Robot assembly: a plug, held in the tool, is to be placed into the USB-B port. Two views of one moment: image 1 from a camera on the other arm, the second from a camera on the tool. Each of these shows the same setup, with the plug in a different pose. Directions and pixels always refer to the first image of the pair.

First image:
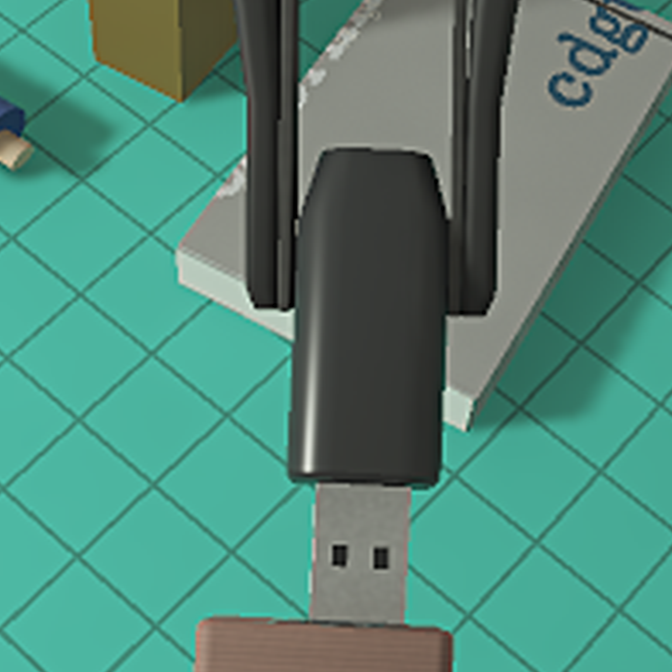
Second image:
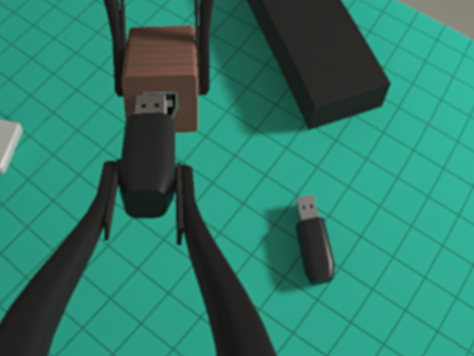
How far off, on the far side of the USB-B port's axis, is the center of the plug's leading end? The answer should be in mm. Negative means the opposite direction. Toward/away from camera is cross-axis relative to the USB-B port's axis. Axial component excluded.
0
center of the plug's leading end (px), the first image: [355, 623]
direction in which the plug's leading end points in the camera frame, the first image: [-0.05, 1.00, -0.05]

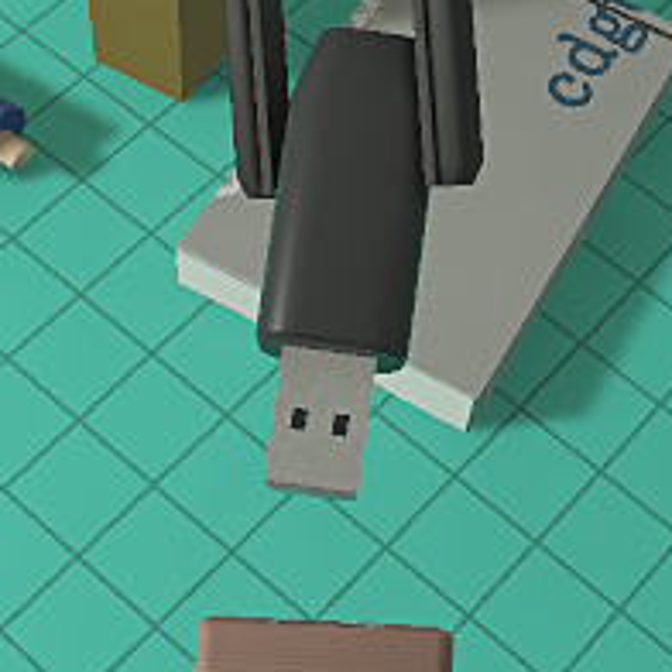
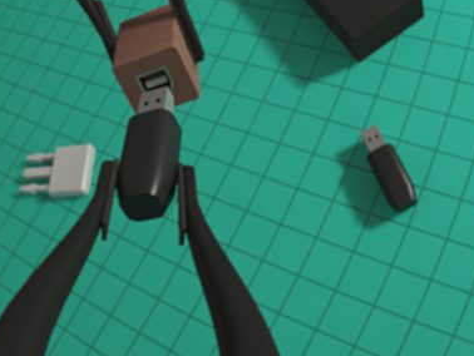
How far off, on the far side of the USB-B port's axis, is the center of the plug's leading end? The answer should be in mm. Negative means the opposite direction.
-1
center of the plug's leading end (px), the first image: [310, 493]
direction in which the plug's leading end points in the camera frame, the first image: [-0.15, 0.98, -0.09]

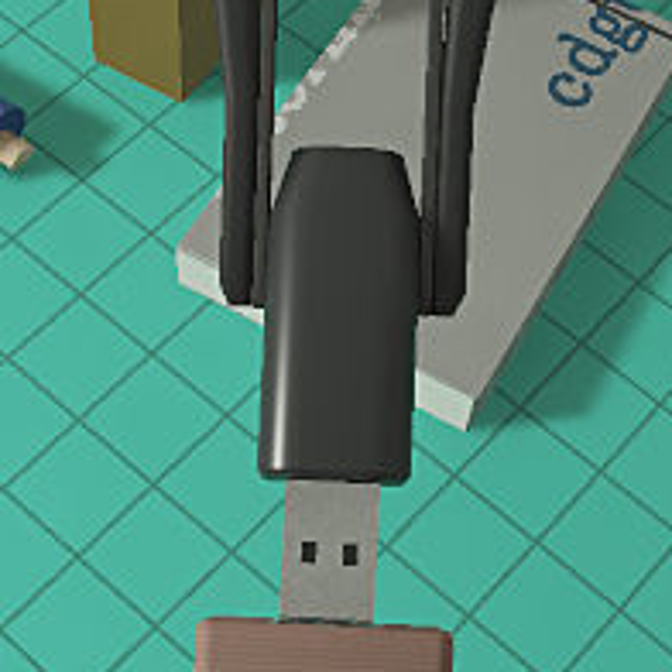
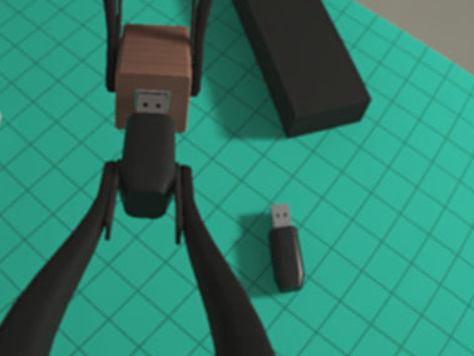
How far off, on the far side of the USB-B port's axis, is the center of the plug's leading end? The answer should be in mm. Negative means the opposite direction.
0
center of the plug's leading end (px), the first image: [326, 620]
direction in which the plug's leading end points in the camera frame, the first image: [-0.05, 1.00, -0.06]
